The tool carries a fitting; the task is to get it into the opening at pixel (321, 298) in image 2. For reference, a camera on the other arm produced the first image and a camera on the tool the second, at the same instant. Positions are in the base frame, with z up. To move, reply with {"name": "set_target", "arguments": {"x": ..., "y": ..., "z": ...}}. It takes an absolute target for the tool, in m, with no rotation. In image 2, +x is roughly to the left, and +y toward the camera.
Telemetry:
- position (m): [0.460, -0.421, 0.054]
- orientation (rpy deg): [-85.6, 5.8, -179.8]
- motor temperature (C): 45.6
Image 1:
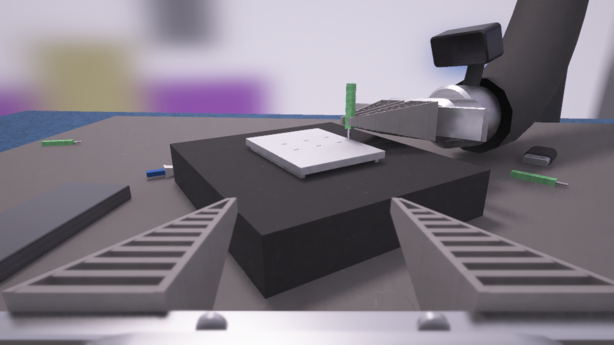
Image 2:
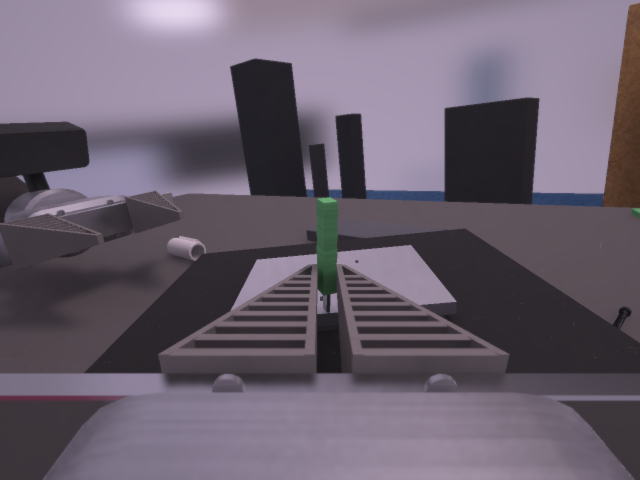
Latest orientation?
[-85.6, 5.8, -179.8]
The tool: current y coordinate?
-0.421
